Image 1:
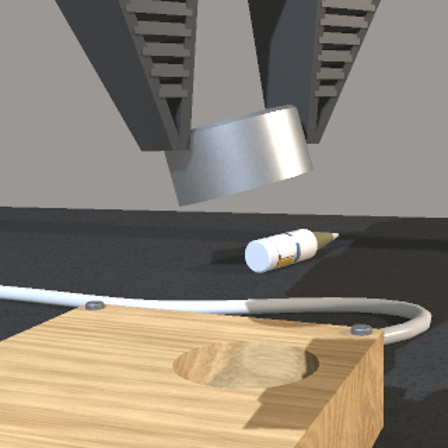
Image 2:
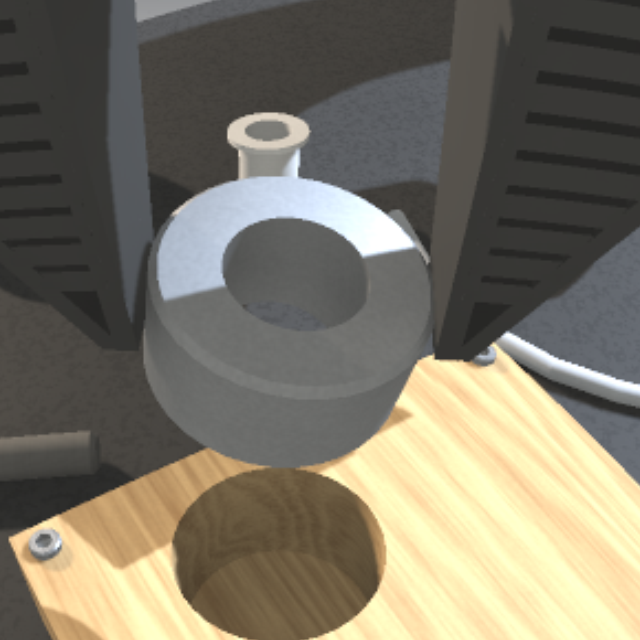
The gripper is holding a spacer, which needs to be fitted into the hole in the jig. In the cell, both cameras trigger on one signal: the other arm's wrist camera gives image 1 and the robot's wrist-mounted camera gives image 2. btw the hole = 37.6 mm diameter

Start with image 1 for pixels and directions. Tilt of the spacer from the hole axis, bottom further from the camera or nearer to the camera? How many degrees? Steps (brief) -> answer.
If it were straight, the spacer would be seen about 84° from end-on
It's seen about 88° from end-on
Its top leans 88 - 84 = 4° further from the camera, so its bottom points nearer to the camera
=> nearer, 4°
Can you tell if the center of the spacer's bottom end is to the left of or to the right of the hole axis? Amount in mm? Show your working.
Bottom at (246, 187), hole at (246, 362)
Gap along the axis ≈ 45.5 mm
Pushed straight in, it lands at (247, 362)
Its miss has a component of 0.7 px to the right
Scale that way ≈ 3.9 px/mm
Offset = 0.7 / 3.9 = 0.2 mm
=> right, 0.2 mm
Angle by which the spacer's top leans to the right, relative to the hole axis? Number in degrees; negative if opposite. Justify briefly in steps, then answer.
Bottom at (246, 187)
10 mm back along its center line: (236, 149)
If it were straight, that would be at (246, 148)
The difference has a component of 10.3 px to the left
At about 3.95 px/mm, that's 10.3 / 3.95 = 2.6 mm
Its top leans asin(2.6 / 10) = 15° that way, so its bottom points to the right
=> -15
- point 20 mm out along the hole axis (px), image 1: (246, 286)
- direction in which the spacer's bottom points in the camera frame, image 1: [0.26, 0.96, 0.00]
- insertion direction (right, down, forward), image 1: [0.00, 1.00, 0.06]
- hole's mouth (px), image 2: (278, 549)
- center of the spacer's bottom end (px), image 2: (274, 353)
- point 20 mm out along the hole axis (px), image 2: (277, 474)
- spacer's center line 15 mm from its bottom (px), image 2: (293, 283)
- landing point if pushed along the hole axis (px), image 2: (276, 549)
